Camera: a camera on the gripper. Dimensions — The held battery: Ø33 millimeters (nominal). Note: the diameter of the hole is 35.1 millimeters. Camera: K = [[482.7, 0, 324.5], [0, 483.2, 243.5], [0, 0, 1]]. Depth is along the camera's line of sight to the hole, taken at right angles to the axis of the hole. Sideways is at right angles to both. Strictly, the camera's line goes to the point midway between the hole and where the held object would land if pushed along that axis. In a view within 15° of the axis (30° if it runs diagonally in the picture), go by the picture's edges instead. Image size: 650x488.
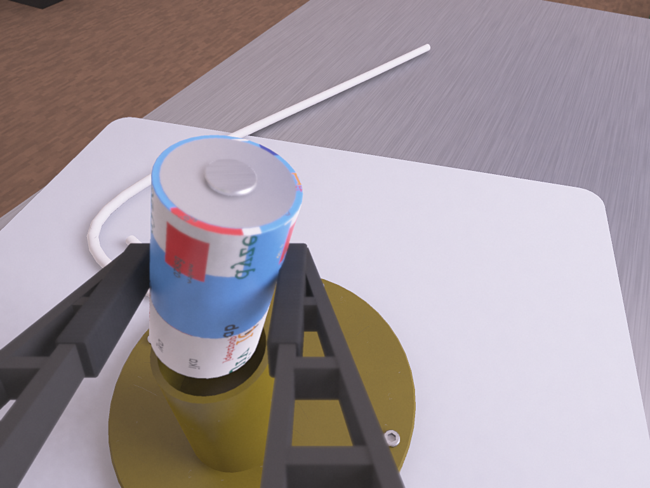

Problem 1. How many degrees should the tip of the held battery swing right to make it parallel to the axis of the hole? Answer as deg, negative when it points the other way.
14
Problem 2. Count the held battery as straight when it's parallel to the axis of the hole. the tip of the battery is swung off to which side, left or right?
left
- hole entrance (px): (212, 345)
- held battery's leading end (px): (205, 329)
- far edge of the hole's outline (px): (199, 305)
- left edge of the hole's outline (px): (158, 365)
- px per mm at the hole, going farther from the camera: 2.6
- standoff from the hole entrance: 0.011 m
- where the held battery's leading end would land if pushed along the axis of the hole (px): (211, 347)
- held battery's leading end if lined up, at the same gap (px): (206, 327)
